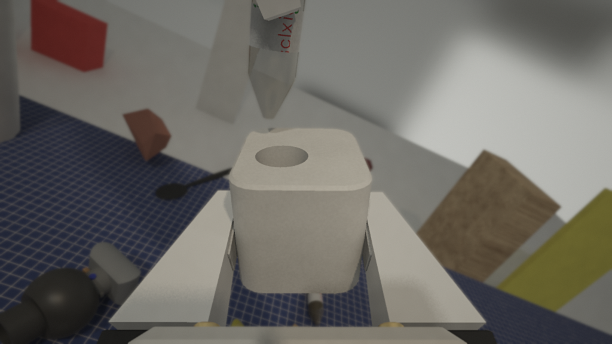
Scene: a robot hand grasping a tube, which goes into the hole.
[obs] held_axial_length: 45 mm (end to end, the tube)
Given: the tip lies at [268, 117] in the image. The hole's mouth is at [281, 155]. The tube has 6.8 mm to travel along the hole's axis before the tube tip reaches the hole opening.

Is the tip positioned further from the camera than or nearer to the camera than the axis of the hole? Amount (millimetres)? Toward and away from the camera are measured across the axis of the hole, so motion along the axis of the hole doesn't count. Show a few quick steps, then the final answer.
Tip at [268, 117], hole at [281, 155]
Gap along the axis ≈ 6.8 mm
Pushed straight in, it lands at [269, 136]
Its miss has a component of 19.6 px further from the camera
Scale that way ≈ 1.16 px/mm
Offset = 19.6 / 1.16 = 16.9 mm
Answer: Further, 16.9 mm
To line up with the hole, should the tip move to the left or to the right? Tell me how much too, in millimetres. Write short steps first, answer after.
Tip at [268, 117], hole at [281, 155]
Gap along the axis ≈ 6.8 mm
Pushed straight in, it lands at [269, 136]
Its miss has a component of 12.0 px to the left
Scale that way ≈ 3.07 px/mm
Offset = 12.0 / 3.07 = 3.9 mm
Answer: Right, 3.9 mm
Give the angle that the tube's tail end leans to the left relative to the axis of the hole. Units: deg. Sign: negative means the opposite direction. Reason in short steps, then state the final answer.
Tip at [268, 117]
20 mm back along its center line: [273, 55]
If it were straight, that would be at [265, 55]
The difference has a component of 7.9 px to the right
At about 3.23 px/mm, that's 7.9 / 3.23 = 2.4 mm
Its tail end leans asin(2.4 / 20) = 7° that way, so its tip points to the left
Answer: -7
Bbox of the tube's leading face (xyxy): [262, 115, 274, 119]
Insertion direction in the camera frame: [-0.02, 0.89, 0.46]
